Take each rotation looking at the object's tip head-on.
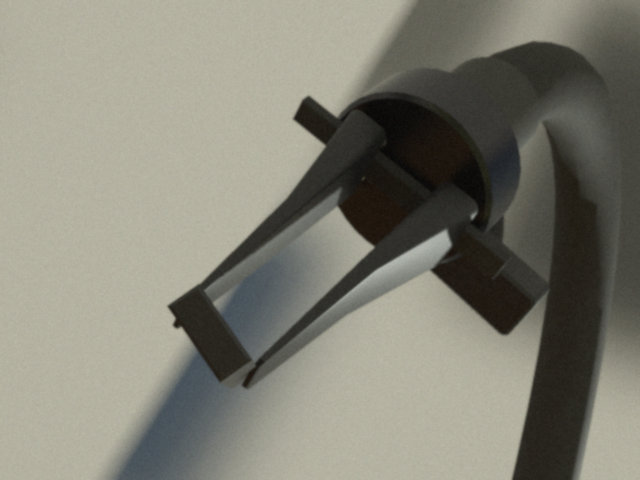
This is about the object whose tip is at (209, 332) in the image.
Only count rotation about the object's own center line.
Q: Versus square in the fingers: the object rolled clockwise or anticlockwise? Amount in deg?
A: Clockwise, 14°
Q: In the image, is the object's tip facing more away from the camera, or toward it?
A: Toward
